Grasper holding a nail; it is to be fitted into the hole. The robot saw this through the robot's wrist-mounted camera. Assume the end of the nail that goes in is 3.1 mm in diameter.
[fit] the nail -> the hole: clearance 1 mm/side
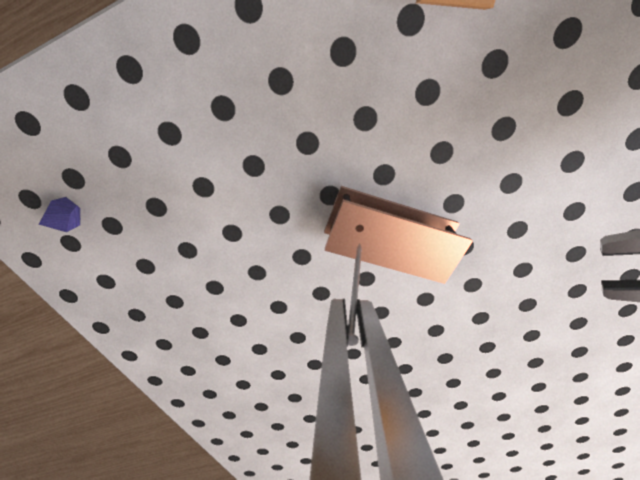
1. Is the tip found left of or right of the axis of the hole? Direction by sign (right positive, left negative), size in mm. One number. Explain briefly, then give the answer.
Tip at (359, 243), hole at (359, 228)
Gap along the axis ≈ 18.1 mm
Pushed straight in, it lands at (356, 228)
Its miss has a component of 2.9 px left
Scale that way ≈ 1.63 px/mm
Offset = 2.9 / 1.63 = 1.8 mm
Answer: -1.8
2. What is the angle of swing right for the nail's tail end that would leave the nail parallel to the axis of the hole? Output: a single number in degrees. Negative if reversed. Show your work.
Tip at (359, 243)
50 mm back along its center line: (353, 309)
If it were straight, that would be at (371, 301)
The difference has a component of 19.2 px left
At about 2.24 px/mm, that's 19.2 / 2.24 = 8.6 mm
Its tail end leans asin(8.6 / 50) = 10° that way, so its tip points right
Answer: 10
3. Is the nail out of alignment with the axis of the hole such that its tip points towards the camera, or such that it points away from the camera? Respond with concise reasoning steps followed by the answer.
If it were straight, the nail would be seen about 32° from end-on
It's seen about 37° from end-on
Its tail end leans 37 - 32 = 5° away from the camera, so its tip points towards the camera
Answer: Towards
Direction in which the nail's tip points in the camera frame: [0.15, -0.59, 0.79]
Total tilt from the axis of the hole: 11°
